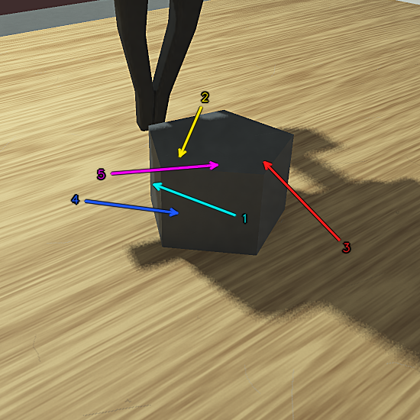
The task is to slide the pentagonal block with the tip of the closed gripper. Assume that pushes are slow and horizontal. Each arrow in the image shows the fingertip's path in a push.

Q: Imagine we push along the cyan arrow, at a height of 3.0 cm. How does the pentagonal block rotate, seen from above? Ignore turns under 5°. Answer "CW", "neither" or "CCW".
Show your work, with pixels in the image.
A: The push goes from (234, 215) to (154, 184).
In the image, it goes mostly left.
The center of mass is at (216, 179). Projected to the push's height, it's at (216, 161).
The push's line passes below the center of mass.
Pushing left, below the center of mass, turns it clockwise.
Answer: CW
